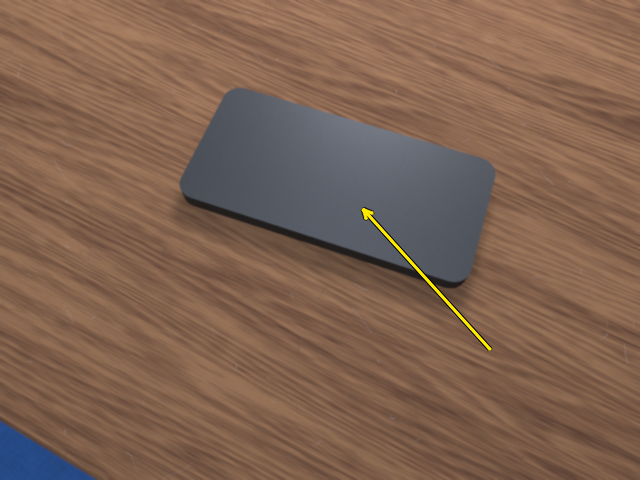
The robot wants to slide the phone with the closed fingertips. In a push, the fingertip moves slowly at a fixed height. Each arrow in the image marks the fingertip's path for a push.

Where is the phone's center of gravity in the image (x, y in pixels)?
[338, 181]

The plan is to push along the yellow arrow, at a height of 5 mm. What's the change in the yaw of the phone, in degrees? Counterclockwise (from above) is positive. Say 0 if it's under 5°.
15
